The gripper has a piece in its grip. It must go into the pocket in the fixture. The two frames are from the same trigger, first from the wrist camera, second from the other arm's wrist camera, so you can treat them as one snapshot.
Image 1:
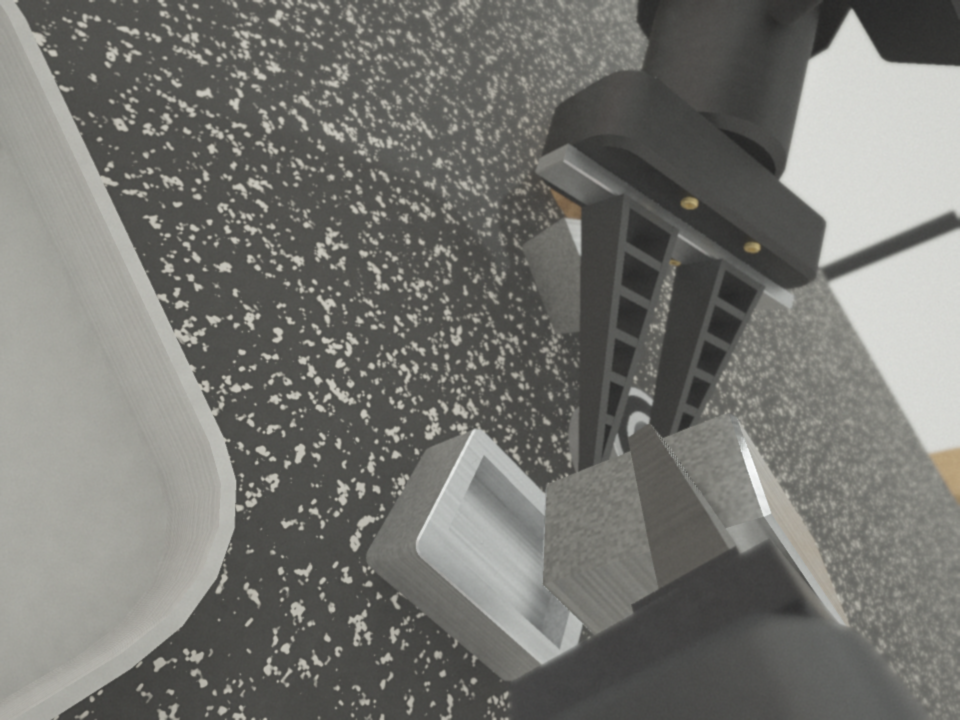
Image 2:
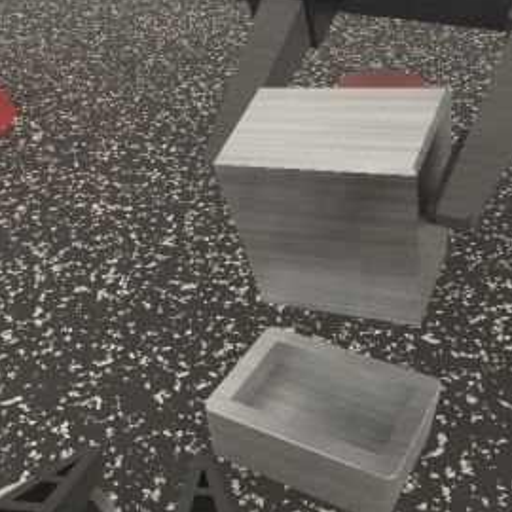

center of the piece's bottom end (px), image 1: x=594, y=586
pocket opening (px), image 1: x=521, y=550
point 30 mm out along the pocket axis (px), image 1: x=614, y=532
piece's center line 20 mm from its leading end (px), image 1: x=682, y=561
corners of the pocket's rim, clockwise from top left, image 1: x=483, y=454, x=584, y=556, x=559, y=649, x=441, y=542
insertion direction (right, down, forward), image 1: [-0.67, 0.35, 0.65]
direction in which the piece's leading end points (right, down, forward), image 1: [-0.79, 0.43, 0.43]
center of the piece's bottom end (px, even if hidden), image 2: x=353, y=280
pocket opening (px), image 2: x=324, y=393
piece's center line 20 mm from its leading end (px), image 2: x=343, y=216
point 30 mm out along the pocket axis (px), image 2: x=327, y=305
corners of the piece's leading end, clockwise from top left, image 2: x=298, y=242, x=441, y=257, x=417, y=324, x=268, y=302
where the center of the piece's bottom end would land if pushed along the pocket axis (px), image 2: x=346, y=363
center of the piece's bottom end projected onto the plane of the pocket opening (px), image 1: x=501, y=597

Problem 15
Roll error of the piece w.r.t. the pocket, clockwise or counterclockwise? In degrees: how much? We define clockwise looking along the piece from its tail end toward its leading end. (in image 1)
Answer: 5 degrees counterclockwise

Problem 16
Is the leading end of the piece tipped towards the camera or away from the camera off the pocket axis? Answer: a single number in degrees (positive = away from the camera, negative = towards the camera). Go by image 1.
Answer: -13

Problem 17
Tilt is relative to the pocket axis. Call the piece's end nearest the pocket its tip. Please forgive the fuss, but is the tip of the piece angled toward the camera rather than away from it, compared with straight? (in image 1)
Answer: Yes

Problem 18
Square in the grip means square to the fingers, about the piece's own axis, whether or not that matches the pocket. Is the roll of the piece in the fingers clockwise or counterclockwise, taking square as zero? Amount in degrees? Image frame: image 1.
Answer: 5 degrees counterclockwise

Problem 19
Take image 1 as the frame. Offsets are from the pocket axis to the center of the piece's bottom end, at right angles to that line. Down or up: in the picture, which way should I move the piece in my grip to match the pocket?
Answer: up

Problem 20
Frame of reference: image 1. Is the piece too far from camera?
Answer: No

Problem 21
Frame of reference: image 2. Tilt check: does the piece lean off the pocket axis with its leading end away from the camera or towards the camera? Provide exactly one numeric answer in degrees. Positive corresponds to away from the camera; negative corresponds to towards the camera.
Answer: 11
